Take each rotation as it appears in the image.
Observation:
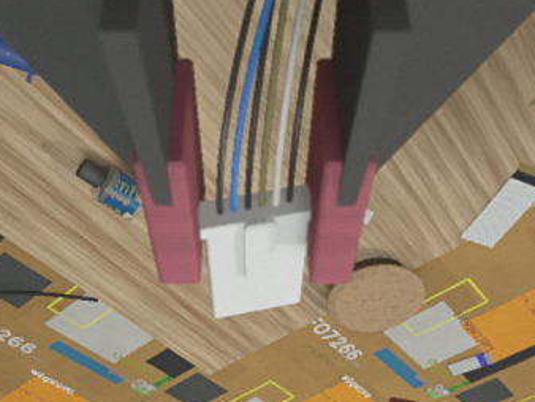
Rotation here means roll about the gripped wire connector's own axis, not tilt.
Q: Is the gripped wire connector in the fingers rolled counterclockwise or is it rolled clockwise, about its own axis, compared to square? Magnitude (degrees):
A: Counterclockwise, 13°

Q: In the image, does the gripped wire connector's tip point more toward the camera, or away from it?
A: Away
